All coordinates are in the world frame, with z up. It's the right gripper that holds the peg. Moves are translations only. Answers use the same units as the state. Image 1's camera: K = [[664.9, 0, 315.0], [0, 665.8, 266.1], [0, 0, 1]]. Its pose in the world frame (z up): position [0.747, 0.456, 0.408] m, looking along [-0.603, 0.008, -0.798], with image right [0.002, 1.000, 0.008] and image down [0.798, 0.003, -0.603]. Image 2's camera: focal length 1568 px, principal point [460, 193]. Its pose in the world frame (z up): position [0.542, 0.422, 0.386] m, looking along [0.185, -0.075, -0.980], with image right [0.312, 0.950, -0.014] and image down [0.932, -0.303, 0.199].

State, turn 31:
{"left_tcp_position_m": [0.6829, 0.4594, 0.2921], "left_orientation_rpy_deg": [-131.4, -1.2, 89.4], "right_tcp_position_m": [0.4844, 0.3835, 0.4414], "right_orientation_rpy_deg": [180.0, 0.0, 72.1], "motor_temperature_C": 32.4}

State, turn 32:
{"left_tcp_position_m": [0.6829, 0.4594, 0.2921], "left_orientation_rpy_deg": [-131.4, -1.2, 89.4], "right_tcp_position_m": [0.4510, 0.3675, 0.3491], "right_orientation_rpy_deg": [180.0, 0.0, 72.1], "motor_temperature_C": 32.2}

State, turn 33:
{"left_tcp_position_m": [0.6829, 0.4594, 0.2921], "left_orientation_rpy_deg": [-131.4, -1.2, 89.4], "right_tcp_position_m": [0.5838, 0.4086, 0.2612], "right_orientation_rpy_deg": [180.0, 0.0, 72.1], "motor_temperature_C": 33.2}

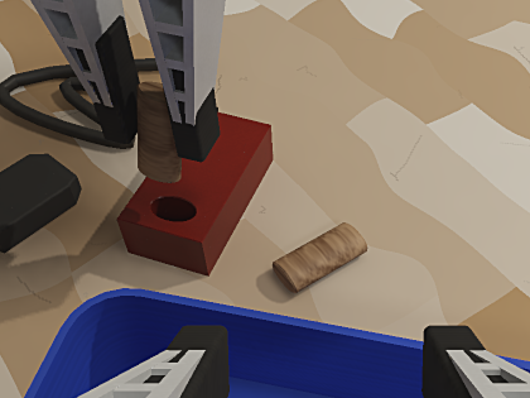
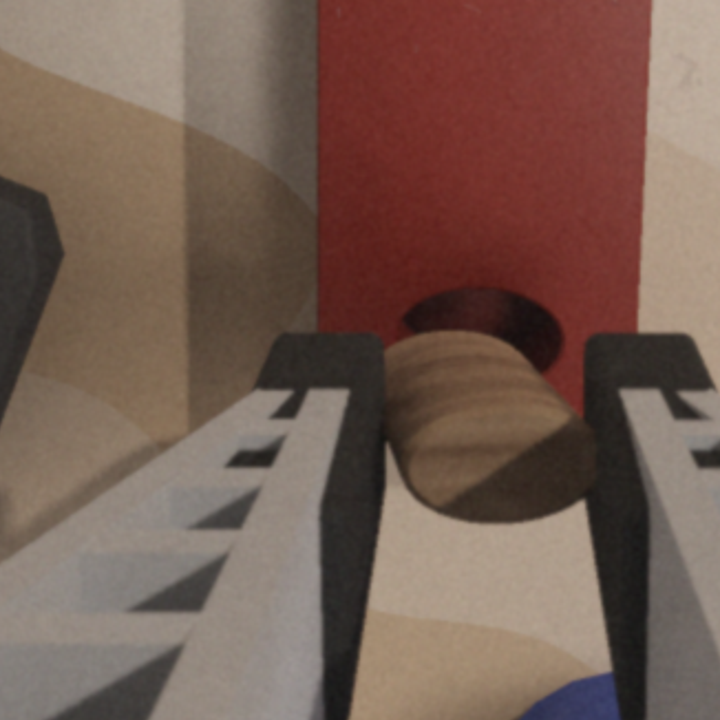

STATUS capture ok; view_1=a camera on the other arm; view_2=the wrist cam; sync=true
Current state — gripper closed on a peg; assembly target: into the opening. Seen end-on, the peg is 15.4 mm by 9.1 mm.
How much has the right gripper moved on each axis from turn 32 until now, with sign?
[0.1328, 0.0411, -0.0879]
